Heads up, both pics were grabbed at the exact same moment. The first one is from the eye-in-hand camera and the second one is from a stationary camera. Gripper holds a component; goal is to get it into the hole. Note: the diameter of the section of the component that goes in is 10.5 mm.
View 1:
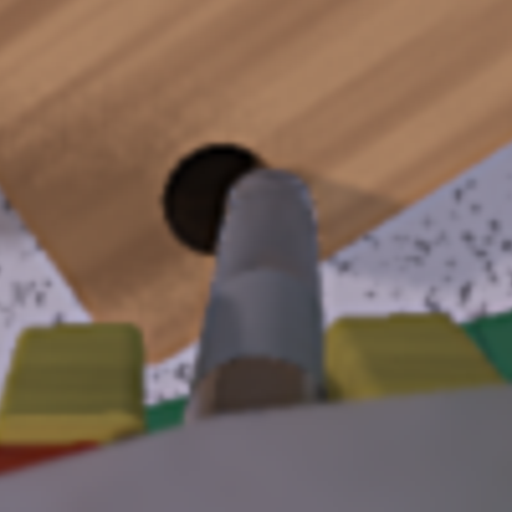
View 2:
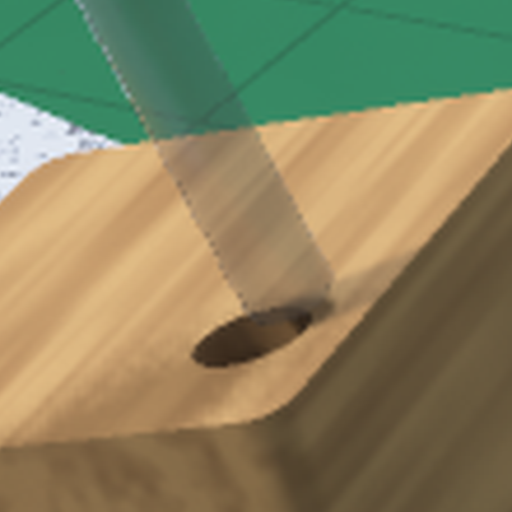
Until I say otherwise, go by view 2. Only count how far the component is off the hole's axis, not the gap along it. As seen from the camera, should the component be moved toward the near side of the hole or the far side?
near
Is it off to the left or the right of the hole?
right
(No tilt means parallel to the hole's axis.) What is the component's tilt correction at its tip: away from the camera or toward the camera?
The tip needs 4° toward the camera.
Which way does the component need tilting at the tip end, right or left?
Left
